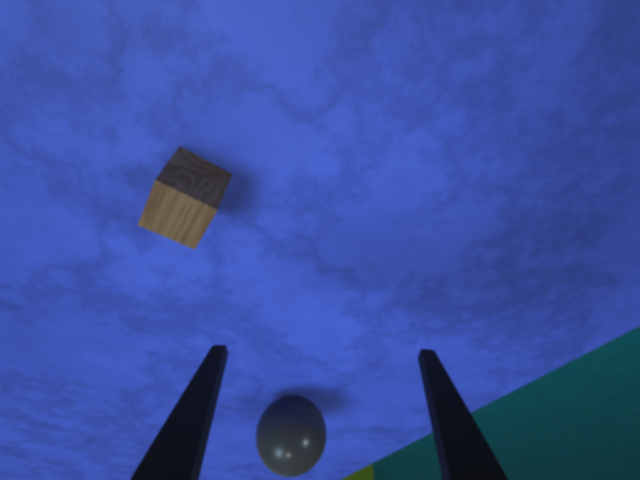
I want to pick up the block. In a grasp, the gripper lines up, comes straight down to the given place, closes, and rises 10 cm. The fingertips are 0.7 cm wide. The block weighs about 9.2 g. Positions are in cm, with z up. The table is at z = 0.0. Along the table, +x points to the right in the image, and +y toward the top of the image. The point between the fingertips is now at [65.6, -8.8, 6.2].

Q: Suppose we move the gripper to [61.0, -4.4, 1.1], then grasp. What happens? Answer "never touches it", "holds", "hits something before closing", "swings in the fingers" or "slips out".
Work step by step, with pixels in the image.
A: Open fingertips: [120, 173] and [298, 175]
Their height above the table: 1.1 cm
Way in: clear.
The fingers overlap it by 1.5 cm from their tips.
They meet a corner or a slope.
That's too steep for friction to hold.
Answer: slips out

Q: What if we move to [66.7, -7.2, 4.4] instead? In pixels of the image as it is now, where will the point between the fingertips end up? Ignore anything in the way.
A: [351, 285]

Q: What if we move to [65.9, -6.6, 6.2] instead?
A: [332, 316]

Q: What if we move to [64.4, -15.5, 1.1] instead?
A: [303, 333]

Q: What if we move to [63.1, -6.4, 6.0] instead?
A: [247, 304]
